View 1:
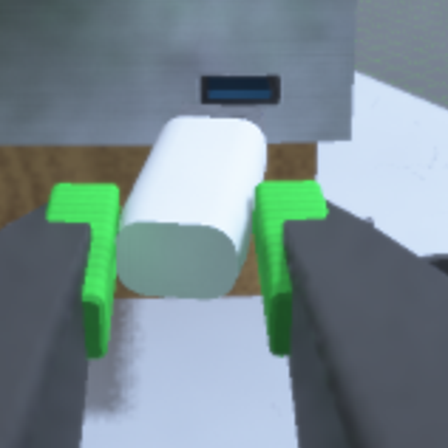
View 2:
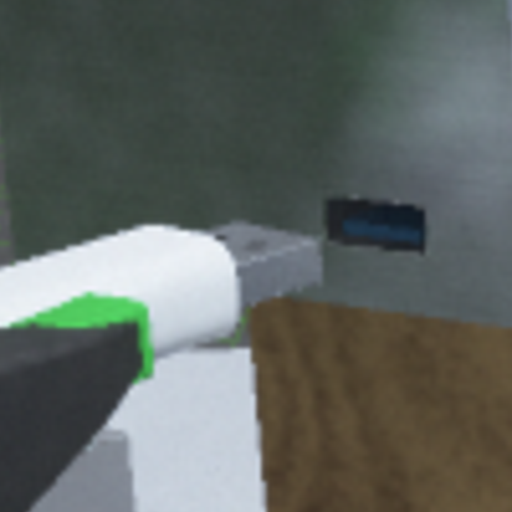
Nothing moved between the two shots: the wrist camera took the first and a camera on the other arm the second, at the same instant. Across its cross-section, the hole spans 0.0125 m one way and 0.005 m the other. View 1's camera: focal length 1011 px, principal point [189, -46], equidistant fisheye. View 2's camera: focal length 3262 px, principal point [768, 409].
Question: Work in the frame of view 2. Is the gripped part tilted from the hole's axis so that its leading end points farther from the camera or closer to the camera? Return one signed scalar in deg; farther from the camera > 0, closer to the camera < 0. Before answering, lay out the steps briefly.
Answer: Leading end at [280, 251]
10 mm back along its center line: [205, 274]
If it were straight, that would be at [218, 277]
The difference has a component of 11.3 px farther from the camera
At about 7.76 px/mm, that's 11.3 / 7.76 = 1.5 mm
Its back end leans asin(1.5 / 10) = 9° that way, so its leading end points closer to the camera
Answer: -9
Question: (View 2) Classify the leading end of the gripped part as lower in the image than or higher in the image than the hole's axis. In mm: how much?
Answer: higher, 1.3 mm
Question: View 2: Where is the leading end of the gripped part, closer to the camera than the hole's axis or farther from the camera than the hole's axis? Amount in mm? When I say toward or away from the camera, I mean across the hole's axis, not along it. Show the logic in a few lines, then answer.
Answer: View 2: leading end at [280, 251], hole at [376, 225]
View 1: leading end at [223, 118], hole at [240, 90]
Let g be the gap along the axis, d the offset away from view 2's camera, and s the offset downward in view 2
s ≈ -1.3 mm
In view 2 it looks 9.6 mm out along the axis: 0.63 g + 0.78 d = 9.6
In view 1 it looks -3.0 mm across the axis (right is positive): -0.97 d + 0.26 s = -3.0
Solving: g = 11.8 mm, d = 2.7 mm
Answer: farther, 2.7 mm
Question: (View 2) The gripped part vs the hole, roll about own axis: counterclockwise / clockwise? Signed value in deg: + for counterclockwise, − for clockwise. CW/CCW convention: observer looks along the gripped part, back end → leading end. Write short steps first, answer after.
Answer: Across its leading end, its midline runs from [279, 229] to [282, 272]
Matched to the hole, that would run from [279, 229] to [282, 272]
So it's rolled about 0°
Answer: 0
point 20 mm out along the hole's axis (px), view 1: [248, 140]
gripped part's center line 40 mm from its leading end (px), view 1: [178, 251]
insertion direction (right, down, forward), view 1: [-0.01, -0.22, 0.98]
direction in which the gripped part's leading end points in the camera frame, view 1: [0.15, -0.21, 0.97]
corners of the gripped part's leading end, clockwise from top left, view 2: [237, 220], [321, 237], [325, 281], [240, 264]
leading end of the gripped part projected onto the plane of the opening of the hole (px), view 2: [351, 221]
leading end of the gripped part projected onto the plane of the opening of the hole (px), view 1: [220, 90]
